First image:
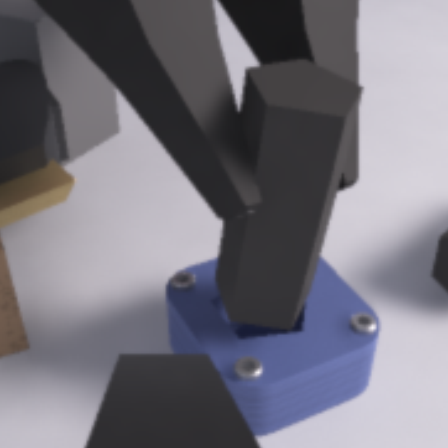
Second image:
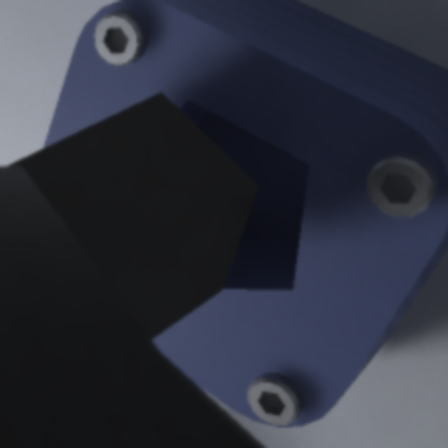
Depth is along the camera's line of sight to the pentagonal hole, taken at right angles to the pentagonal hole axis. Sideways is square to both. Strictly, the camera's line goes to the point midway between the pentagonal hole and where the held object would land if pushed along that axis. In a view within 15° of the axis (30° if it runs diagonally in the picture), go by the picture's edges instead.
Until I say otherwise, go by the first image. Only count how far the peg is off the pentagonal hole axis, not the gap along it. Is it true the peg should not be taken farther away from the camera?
No
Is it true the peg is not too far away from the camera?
Yes
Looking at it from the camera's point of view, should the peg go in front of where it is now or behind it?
behind
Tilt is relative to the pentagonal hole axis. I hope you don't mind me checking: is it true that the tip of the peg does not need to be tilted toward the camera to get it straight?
No
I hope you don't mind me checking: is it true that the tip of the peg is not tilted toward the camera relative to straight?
Yes
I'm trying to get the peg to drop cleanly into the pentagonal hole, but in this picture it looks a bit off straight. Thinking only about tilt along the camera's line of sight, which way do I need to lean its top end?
Away from the camera
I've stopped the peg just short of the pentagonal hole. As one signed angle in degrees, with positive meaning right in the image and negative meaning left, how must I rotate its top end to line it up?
-8°
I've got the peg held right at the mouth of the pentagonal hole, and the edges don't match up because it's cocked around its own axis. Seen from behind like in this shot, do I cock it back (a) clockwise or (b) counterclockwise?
b
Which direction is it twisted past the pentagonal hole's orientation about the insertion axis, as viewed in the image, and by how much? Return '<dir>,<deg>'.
clockwise,14
